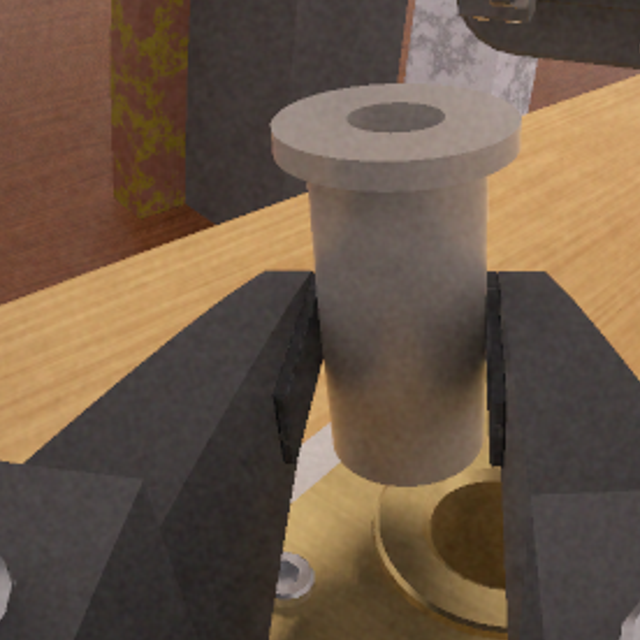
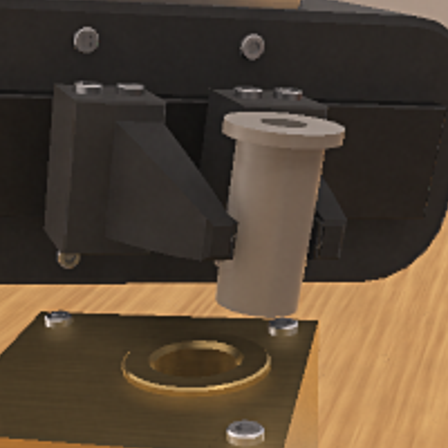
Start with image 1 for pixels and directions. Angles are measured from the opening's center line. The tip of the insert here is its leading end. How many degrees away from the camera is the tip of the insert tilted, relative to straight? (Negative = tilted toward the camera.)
-1.6°

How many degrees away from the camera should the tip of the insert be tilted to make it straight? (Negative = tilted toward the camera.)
1.6°

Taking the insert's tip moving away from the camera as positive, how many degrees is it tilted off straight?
-1.6°

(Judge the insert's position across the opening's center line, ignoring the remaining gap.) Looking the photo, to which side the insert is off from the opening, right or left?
Left

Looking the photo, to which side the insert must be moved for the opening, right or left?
Right

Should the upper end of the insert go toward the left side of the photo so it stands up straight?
No

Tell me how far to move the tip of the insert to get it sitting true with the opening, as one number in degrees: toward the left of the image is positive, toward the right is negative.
9.0°

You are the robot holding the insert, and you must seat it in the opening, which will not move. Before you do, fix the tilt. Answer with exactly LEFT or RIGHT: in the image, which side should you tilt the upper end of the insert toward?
RIGHT
